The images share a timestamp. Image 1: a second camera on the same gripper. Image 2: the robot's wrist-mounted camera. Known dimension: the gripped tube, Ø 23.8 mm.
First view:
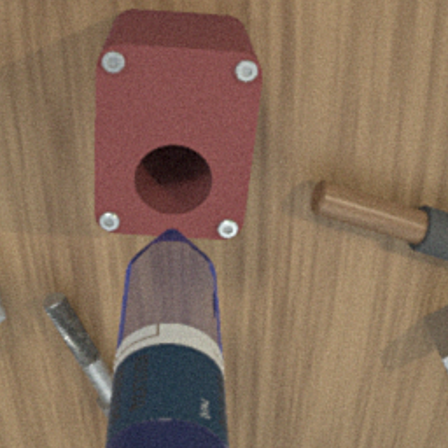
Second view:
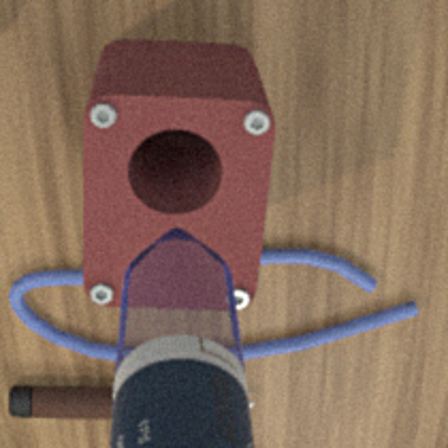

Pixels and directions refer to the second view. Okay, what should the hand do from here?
It's lined up and straight, so guide it straight in.
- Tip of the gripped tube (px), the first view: (171, 237)
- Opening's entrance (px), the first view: (173, 180)
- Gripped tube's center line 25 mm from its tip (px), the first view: (170, 288)
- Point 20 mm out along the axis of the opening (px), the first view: (172, 209)
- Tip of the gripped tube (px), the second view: (177, 238)
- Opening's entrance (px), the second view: (175, 172)
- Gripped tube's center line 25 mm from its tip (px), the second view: (178, 297)
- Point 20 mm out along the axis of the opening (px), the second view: (175, 206)
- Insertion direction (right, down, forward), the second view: [-0.02, -0.51, 0.86]
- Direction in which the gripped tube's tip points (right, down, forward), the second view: [-0.02, -0.51, 0.86]
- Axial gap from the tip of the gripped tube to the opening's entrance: 37 mm
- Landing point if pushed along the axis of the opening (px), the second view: (175, 172)
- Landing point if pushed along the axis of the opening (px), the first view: (173, 180)
